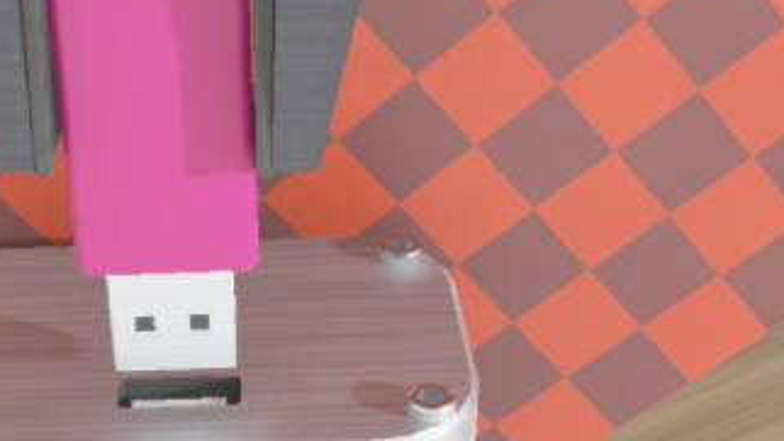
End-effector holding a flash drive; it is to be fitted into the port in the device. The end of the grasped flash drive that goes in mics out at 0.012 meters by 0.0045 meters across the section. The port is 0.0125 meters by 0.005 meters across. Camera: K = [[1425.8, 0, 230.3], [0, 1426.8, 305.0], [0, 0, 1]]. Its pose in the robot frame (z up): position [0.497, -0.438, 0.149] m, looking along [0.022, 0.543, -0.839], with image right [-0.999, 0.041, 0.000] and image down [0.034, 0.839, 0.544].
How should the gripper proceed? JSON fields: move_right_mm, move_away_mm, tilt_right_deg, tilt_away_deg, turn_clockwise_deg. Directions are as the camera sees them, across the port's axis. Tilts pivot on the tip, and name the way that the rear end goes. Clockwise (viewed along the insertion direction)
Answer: {"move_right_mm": 0.0, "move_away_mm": -0.2, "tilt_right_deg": 0, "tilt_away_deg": 0, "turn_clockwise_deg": 0}
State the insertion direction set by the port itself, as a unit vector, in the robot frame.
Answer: [0.00, 1.00, 0.00]
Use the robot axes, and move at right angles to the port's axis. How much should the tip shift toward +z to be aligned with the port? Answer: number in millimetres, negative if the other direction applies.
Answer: 0.2
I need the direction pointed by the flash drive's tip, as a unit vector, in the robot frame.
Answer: [0.00, 1.00, 0.00]
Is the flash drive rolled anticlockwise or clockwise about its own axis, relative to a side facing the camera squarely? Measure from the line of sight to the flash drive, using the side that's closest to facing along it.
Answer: Clockwise
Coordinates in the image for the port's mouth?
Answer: (179, 392)
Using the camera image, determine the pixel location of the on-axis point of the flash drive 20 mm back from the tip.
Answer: (163, 180)
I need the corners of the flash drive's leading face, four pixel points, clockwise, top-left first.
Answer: (118, 347), (236, 343), (236, 369), (115, 373)
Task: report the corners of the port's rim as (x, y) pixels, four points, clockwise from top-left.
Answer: (119, 379), (240, 375), (240, 404), (116, 408)
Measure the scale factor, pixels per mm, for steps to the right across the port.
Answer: 9.9
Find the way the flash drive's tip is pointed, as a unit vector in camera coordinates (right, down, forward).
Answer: [0.04, 0.84, 0.54]
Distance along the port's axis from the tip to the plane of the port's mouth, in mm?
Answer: 4.1 mm
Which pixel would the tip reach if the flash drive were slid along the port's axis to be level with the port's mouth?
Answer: (179, 390)
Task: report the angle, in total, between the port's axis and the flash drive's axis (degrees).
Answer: 0
